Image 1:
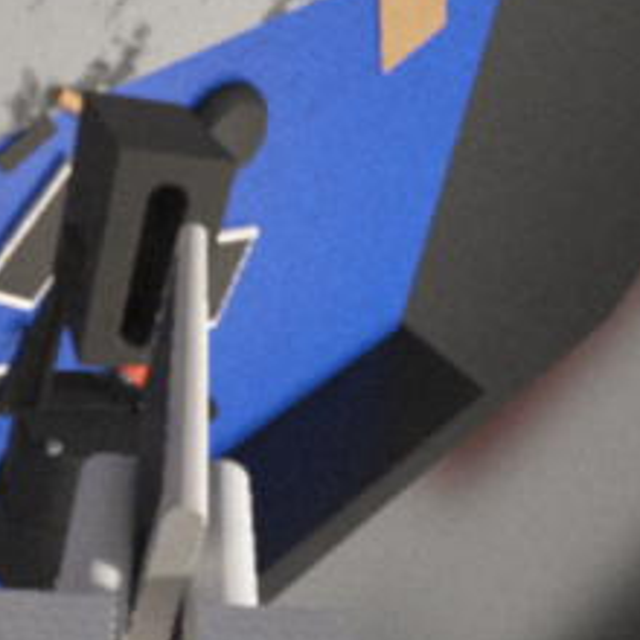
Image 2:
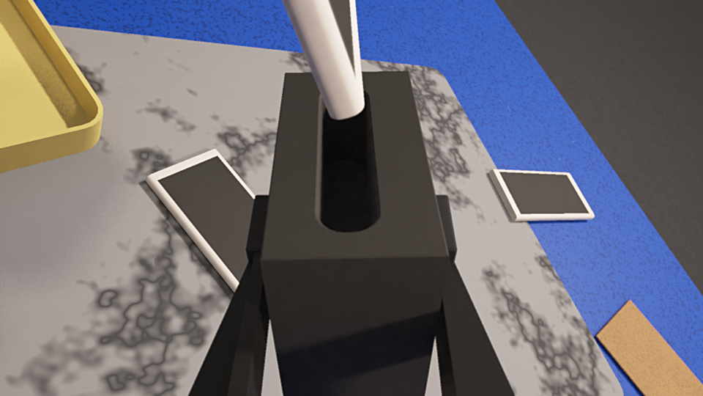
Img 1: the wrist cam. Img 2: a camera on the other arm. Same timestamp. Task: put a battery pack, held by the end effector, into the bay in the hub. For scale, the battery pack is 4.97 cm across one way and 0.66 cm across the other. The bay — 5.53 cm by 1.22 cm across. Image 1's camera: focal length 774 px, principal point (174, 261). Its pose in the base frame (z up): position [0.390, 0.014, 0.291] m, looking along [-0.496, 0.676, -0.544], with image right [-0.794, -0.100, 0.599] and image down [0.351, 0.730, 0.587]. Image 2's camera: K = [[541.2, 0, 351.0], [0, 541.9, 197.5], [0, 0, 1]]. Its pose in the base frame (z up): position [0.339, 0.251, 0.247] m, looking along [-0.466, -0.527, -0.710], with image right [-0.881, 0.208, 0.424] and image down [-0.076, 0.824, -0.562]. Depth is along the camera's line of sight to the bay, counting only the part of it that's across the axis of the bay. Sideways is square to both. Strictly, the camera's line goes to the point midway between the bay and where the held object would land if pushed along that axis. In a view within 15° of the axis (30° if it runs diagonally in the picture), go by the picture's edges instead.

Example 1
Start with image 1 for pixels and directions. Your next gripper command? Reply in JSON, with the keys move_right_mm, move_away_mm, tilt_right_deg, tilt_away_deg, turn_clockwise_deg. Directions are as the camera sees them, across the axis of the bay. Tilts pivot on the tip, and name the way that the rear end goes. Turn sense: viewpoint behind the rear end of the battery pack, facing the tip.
{"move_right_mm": -1.2, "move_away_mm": 1.9, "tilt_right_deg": 16, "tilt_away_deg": 8, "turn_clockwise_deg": 0}
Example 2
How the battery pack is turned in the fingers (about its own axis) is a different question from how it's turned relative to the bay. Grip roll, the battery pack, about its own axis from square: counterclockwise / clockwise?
Clockwise
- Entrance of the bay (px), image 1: (151, 270)
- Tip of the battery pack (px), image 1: (174, 305)
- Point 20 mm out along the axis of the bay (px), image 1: (169, 304)
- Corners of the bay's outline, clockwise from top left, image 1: (150, 183), (190, 187), (152, 348), (115, 347)
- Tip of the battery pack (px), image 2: (343, 47)
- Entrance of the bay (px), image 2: (345, 147)
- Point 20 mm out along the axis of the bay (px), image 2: (345, 70)
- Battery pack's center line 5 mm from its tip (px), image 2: (336, 26)
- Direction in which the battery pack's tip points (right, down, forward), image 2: [0.30, 0.67, 0.68]
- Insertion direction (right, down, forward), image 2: [0.00, 0.75, 0.66]
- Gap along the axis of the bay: 24.2 mm
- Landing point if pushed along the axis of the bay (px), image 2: (344, 141)
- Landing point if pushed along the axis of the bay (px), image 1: (152, 264)
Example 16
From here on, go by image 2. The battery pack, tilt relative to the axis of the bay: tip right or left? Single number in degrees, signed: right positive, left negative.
17
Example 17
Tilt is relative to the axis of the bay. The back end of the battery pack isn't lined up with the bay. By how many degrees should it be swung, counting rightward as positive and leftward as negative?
+17°
